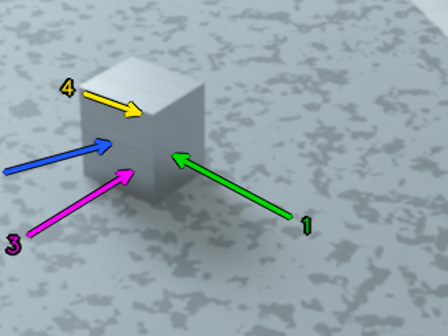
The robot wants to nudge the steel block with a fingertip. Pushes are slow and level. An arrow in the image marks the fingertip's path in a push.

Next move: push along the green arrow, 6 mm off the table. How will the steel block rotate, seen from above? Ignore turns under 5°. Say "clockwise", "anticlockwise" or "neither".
anticlockwise
